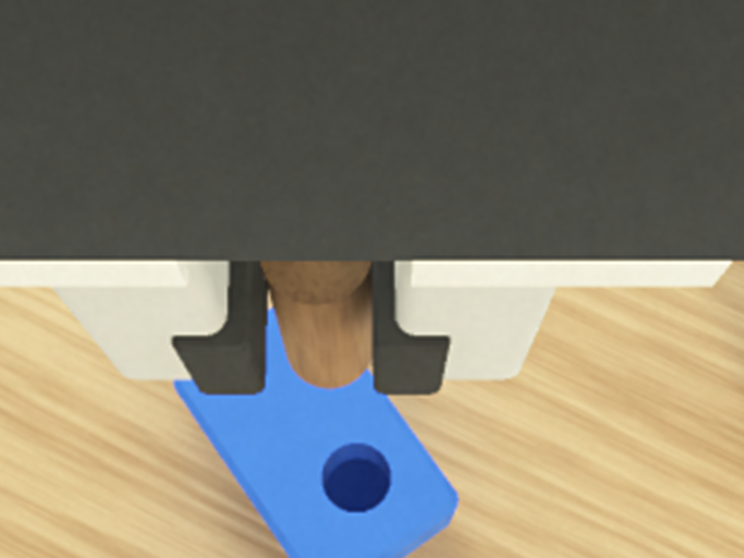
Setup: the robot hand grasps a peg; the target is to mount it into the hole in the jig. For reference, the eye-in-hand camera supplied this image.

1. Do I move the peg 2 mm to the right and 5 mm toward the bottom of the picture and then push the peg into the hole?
Yes. It's already straight, so go ahead.
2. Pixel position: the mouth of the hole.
[356, 477]
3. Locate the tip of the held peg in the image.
[329, 345]
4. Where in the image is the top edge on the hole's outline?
[356, 442]
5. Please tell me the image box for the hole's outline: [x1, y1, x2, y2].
[321, 442, 391, 513]
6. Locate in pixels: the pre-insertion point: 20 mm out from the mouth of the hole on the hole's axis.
[354, 459]
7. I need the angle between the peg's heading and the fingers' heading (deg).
0°
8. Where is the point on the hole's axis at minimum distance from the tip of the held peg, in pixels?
[347, 387]
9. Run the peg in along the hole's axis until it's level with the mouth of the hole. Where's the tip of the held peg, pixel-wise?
[344, 447]
